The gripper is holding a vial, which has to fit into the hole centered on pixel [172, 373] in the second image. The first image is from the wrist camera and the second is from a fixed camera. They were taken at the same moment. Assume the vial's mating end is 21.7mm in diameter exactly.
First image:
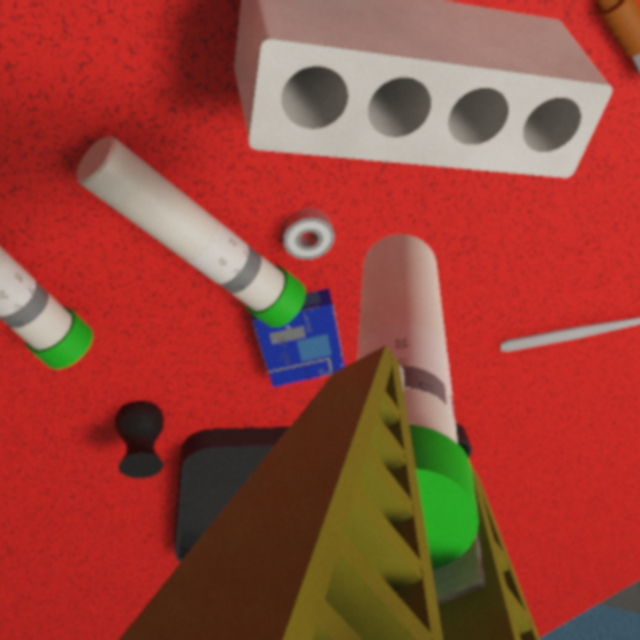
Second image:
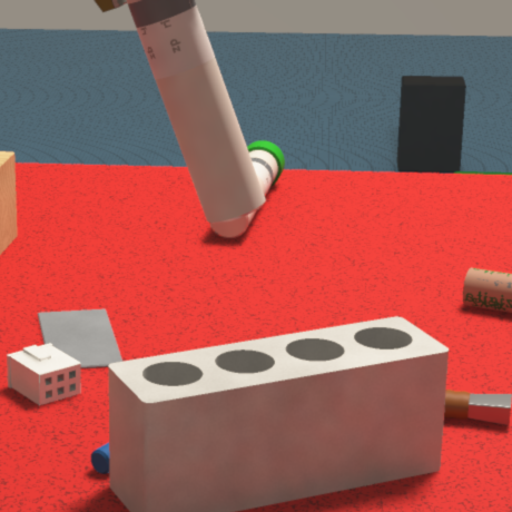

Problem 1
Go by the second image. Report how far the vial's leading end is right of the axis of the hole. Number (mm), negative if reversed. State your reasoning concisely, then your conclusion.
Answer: Tip at (236, 212), hole at (172, 373)
Gap along the axis ≈ 64.8 mm
Pushed straight in, it lands at (233, 381)
Its miss has a component of 61.2 px right
Scale that way ≈ 2.74 px/mm
Offset = 61.2 / 2.74 = 22.3 mm
Answer: 22.3
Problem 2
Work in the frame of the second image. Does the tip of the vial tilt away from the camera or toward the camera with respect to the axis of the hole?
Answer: Toward
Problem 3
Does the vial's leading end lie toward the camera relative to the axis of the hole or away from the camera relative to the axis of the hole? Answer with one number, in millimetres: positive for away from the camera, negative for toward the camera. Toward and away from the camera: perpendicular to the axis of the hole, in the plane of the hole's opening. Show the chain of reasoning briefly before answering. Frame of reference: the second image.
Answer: The second image: tip at (236, 212), hole at (172, 373)
The first image: tip at (399, 267), hole at (315, 98)
Let g be the gap along the axis, d the offset away from the second image's camera, and s the offset to the right in the second image
s ≈ 22.3 mm
In the second image it looks 56.4 mm out along the axis: 0.91 g + 0.41 d - 0.01 s = 56.4
In the first image it looks 51.6 mm out along the axis: 0.51 g - 0.55 d + 0.66 s = 51.6
Solving: g = 65.2 mm, d = -6.6 mm
Answer: -6.6
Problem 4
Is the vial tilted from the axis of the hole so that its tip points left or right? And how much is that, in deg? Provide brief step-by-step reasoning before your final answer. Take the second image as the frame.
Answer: Tip at (236, 212)
50 mm back along its center line: (188, 78)
If it were straight, that would be at (239, 72)
The difference has a component of 51.0 px left
At about 2.95 px/mm, that's 51.0 / 2.95 = 17.3 mm
Its rear end leans asin(17.3 / 50) = 20° that way, so its tip points right
Answer: Right, 20°
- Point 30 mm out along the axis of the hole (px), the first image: (331, 150)
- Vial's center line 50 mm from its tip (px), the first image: (401, 354)
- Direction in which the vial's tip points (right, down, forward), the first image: [0.00, -0.55, 0.83]
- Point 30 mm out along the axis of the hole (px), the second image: (172, 297)
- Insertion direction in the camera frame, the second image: [0.01, 0.93, 0.37]
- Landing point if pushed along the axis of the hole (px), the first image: (357, 144)
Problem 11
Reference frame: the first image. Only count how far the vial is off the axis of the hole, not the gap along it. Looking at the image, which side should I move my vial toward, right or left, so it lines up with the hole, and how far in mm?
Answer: Left, 8.5 mm
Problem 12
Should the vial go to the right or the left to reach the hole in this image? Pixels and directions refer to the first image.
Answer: The left
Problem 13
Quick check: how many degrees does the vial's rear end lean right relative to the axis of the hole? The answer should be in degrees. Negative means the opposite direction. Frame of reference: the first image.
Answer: -8
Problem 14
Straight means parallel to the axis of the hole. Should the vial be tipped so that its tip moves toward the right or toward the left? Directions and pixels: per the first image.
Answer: Its tip should move toward the left.
